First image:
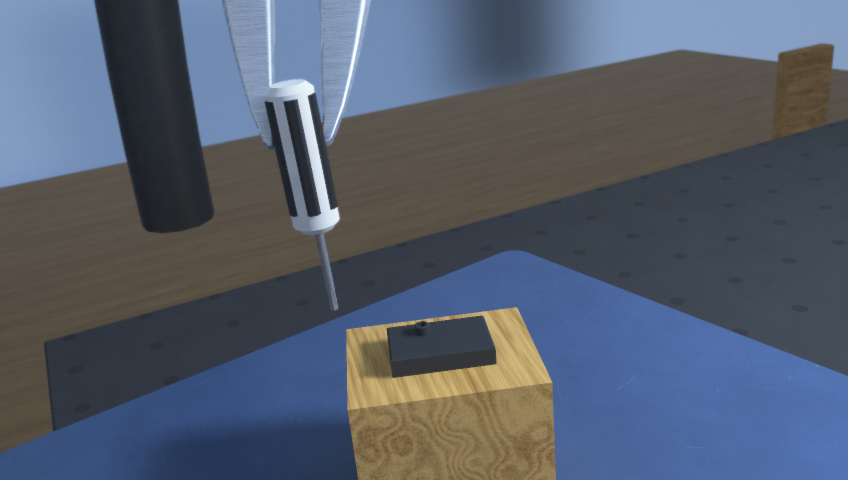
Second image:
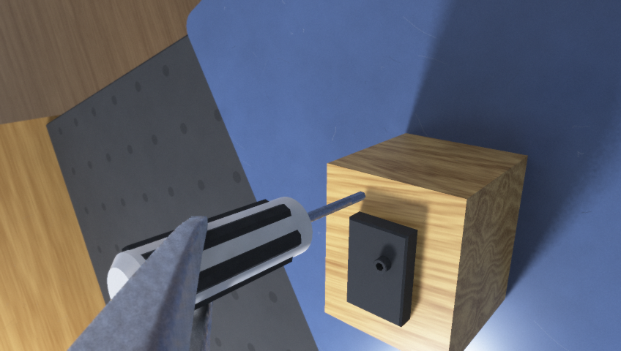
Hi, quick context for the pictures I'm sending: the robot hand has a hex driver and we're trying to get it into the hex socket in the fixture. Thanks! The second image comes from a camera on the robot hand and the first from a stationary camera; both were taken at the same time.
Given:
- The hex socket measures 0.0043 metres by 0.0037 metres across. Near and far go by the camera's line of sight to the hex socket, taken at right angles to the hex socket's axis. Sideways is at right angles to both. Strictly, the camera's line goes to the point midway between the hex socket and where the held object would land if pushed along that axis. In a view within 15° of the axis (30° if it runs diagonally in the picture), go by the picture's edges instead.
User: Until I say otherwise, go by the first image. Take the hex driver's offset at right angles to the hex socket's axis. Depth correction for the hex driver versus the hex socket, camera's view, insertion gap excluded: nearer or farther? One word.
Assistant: farther

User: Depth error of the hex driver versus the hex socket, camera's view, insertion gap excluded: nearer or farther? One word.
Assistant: nearer

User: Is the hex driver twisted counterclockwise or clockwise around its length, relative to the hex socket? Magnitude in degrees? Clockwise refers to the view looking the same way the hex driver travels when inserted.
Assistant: Unclear from this view: probably between 10° clockwise and 22° counterclockwise. A closer look or another angle would help.

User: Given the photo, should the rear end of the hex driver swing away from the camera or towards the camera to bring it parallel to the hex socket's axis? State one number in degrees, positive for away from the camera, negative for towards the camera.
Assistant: 1

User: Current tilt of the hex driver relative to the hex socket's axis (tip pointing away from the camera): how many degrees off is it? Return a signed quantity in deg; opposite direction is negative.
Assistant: 1

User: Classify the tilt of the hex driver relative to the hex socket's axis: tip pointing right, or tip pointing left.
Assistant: Right

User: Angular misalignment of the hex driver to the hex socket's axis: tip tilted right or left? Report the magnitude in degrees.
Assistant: Right, 3°

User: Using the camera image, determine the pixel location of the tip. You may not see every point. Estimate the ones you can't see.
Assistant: [334, 309]

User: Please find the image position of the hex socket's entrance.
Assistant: [421, 324]

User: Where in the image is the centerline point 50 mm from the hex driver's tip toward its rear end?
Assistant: [314, 211]

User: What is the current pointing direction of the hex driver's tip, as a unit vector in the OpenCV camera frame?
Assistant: [0.14, 0.91, 0.38]

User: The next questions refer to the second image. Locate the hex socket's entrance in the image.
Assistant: [379, 266]

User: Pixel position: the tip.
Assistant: [362, 195]

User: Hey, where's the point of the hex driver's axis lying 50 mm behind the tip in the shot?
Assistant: [279, 229]

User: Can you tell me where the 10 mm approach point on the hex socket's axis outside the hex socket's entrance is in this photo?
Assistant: [367, 275]

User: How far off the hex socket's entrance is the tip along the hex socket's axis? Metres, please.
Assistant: 0.0148 m

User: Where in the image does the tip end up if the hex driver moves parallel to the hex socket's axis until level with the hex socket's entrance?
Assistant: [381, 185]

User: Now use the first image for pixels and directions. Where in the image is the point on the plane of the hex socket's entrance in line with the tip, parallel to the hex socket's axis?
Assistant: [338, 336]
